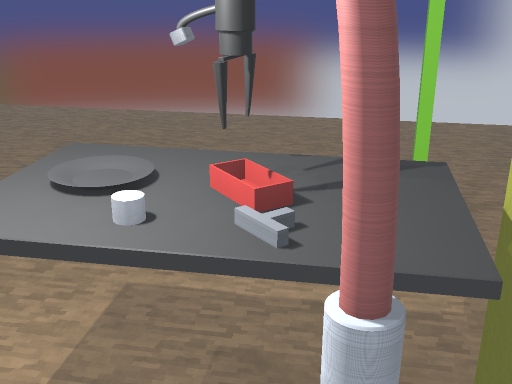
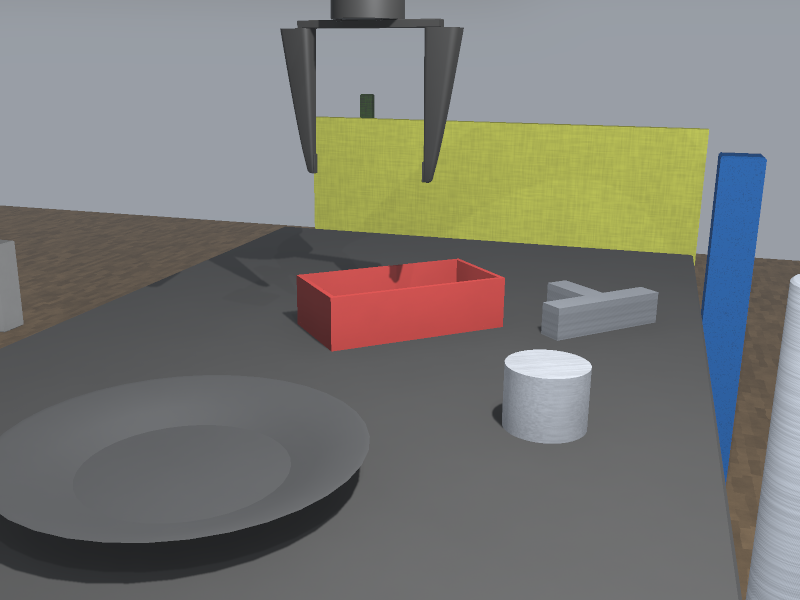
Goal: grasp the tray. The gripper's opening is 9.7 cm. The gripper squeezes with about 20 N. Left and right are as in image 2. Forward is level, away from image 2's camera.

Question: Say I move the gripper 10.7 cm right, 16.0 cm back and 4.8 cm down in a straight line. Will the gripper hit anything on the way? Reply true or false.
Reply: false
